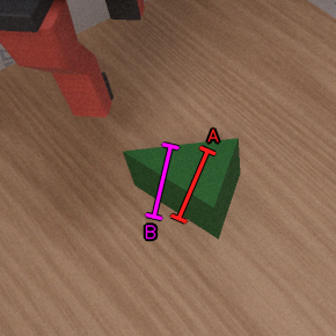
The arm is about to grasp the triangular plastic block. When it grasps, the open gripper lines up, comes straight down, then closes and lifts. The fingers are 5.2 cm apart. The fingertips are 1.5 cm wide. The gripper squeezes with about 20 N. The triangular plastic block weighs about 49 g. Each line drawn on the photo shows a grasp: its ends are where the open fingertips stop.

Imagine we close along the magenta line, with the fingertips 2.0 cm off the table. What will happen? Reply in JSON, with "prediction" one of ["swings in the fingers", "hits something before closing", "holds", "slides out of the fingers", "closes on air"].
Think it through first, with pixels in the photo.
Open fingertips: (153, 216) and (170, 146)
Way in: clear.
The fingers overlap it by 1.4 cm from their tips.
Width at the pads: 2.4 cm
Once gripped, the pads press on it about 20° from head-on.
Weight: about 49 g
Center of mass: (194, 182), 1.8 cm horizontally from the middle of where it's gripped
The pads can hold that.
Answer: {"prediction": "holds"}
